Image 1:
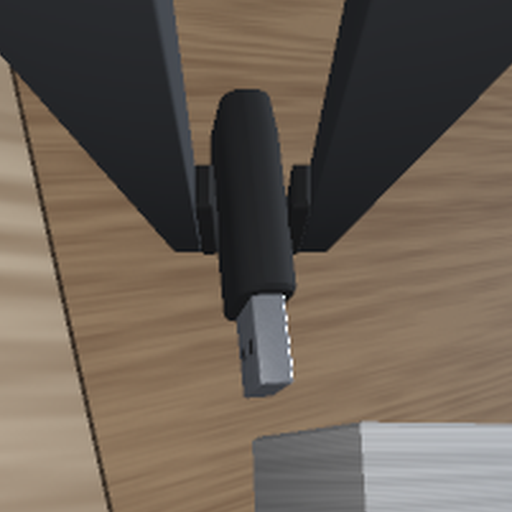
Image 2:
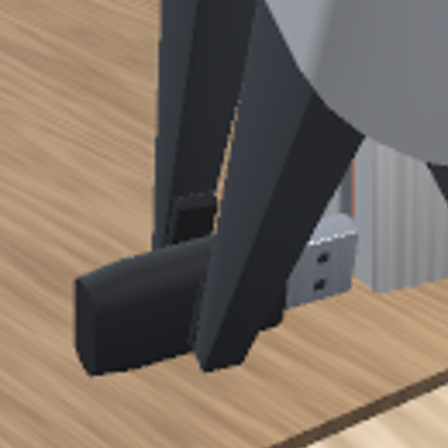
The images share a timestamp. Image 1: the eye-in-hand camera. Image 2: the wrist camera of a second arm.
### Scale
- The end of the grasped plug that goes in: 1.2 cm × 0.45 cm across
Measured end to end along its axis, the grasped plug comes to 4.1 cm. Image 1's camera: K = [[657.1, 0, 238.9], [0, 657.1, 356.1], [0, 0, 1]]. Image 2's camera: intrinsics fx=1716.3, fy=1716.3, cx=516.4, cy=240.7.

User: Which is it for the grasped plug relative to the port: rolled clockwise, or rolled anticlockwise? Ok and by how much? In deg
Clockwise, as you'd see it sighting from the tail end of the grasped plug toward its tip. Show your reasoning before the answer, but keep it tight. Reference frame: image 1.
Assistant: Across its tip, its midline runs from [251, 392] to [283, 389]
Matched to the port, that would run from [253, 391] to [281, 390]
So it's rolled about 17° clockwise
Answer: 17 degrees clockwise
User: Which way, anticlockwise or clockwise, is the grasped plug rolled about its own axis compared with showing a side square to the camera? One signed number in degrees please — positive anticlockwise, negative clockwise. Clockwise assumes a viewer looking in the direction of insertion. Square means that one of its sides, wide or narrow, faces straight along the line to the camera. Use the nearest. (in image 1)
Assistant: 13
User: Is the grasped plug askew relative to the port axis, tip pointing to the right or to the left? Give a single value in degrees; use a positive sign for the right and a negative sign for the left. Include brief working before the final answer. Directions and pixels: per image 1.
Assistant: Tip at [267, 391]
30 mm back along its center line: [245, 187]
If it were straight, that would be at [259, 185]
The difference has a component of 13.5 px to the left
At about 6.87 px/mm, that's 13.5 / 6.87 = 2.0 mm
Its tail end leans asin(2.0 / 30) = 4° that way, so its tip points to the right
Answer: 4
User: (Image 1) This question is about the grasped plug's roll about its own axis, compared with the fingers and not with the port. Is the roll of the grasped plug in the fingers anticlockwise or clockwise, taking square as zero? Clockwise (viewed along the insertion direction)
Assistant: anticlockwise
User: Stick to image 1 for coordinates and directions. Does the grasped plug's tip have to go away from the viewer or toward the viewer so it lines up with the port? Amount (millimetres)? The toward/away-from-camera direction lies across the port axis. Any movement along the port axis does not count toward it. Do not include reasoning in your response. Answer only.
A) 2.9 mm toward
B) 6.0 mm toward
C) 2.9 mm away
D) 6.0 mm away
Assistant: C
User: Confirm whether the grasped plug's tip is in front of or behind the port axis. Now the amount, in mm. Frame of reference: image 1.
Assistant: 2.9 mm in front
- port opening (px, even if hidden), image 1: [359, 429]
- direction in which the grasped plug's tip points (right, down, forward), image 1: [0.10, 0.98, -0.19]
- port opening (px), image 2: [346, 189]
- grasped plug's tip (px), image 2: [348, 252]
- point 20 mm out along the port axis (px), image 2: [224, 213]
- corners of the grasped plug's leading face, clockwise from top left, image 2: [345, 211], [360, 230], [351, 291], [336, 272]
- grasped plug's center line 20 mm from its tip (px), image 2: [224, 287]
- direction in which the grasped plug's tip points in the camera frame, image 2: [0.82, -0.25, 0.51]
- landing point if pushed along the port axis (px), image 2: [382, 244]
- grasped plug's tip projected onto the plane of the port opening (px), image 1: [269, 432]
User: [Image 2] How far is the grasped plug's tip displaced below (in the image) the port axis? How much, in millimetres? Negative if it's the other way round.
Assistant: 9.3
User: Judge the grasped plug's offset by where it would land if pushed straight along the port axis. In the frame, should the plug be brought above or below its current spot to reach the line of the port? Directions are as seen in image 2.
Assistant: Above
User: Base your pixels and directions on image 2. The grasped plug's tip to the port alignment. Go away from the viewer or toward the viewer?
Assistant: away
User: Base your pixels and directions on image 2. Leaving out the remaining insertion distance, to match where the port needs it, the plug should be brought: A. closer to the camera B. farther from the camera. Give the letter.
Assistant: B
